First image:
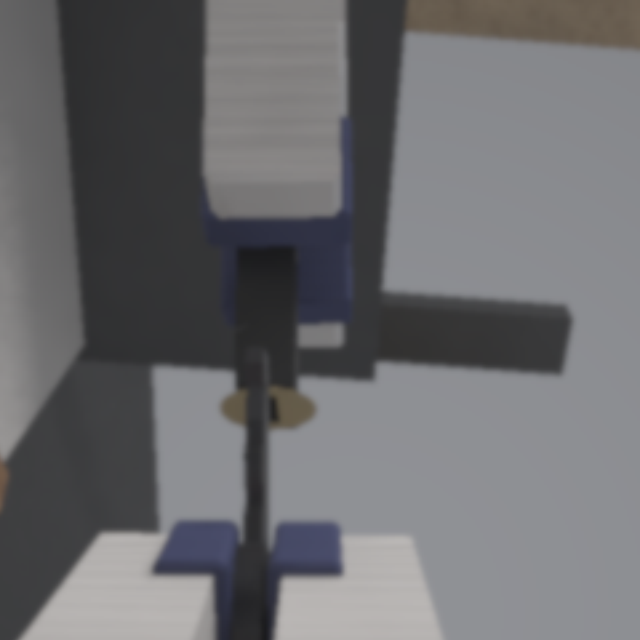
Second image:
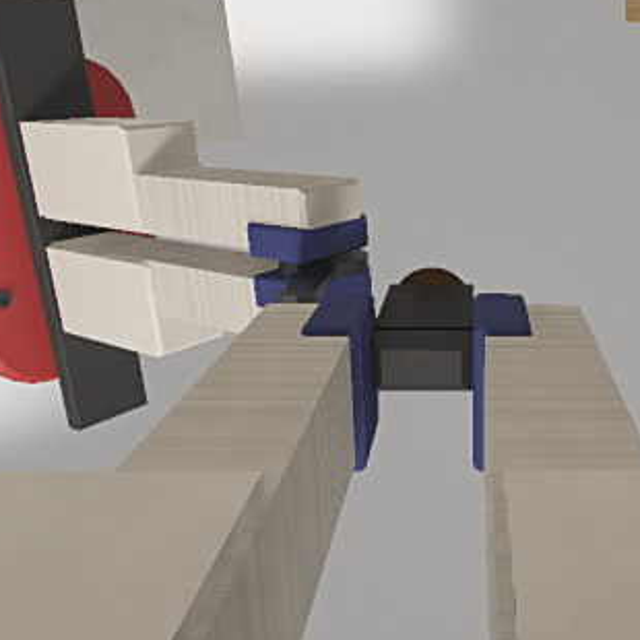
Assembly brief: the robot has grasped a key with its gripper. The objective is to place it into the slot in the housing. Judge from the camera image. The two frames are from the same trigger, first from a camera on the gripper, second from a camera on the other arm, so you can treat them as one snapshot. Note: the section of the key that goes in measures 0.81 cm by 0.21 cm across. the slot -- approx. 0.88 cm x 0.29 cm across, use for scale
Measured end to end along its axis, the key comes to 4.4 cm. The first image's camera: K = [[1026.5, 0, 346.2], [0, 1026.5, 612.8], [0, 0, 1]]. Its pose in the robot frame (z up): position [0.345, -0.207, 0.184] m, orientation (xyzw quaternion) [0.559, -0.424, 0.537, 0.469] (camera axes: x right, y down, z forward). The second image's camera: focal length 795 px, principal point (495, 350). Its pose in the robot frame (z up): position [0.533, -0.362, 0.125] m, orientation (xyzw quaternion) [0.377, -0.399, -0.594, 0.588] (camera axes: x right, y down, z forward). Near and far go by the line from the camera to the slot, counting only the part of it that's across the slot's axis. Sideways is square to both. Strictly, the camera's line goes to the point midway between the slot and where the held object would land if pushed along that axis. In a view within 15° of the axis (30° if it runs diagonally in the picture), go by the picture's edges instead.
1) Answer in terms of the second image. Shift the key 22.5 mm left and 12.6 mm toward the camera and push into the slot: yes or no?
No. That move goes the wrong way. Move the key 22.5 mm right and 12.6 mm toward the camera. Then slide it straight in.
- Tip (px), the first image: (257, 352)
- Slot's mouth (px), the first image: (268, 409)
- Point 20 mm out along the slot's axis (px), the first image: (267, 540)
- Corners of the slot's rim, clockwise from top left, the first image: (255, 395), (276, 395), (280, 422), (260, 422)
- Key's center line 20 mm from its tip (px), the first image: (256, 510)
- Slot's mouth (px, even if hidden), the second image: (432, 306)
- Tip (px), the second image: (289, 302)
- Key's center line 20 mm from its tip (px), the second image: (311, 276)
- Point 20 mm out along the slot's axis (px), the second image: (437, 279)
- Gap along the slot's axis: 5.0 mm
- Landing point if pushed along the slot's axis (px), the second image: (283, 309)
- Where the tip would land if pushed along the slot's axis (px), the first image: (257, 314)
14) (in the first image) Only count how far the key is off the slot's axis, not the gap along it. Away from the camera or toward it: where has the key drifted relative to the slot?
Toward it
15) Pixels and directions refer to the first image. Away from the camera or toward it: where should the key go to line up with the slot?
Away from it
